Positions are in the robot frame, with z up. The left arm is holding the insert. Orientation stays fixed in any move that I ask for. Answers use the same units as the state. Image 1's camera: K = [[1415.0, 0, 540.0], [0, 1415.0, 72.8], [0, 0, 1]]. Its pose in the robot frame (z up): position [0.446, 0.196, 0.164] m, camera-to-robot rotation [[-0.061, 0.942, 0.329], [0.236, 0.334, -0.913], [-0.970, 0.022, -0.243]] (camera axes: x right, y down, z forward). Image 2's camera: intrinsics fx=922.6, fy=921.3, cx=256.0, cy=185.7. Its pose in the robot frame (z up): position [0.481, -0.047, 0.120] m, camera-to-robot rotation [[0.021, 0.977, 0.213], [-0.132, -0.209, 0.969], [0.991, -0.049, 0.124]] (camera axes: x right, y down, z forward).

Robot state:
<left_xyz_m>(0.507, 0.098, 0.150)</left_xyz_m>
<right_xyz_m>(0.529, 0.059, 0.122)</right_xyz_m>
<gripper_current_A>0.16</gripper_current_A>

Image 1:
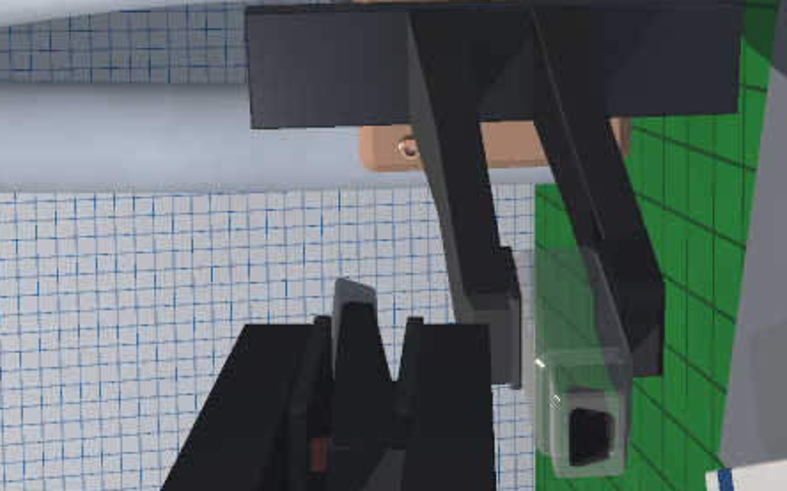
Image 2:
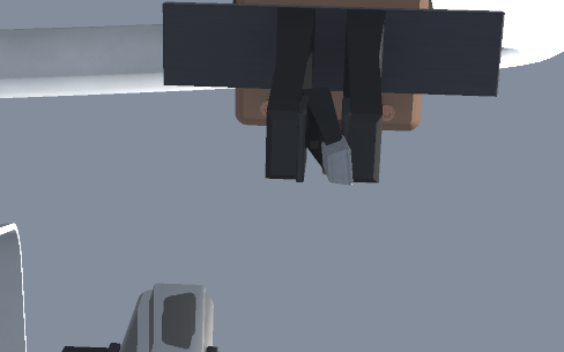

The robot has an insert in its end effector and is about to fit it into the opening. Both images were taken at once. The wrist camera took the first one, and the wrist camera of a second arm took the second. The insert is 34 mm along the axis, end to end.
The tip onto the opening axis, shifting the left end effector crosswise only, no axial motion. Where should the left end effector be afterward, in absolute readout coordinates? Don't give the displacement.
(0.526, 0.102, 0.126)
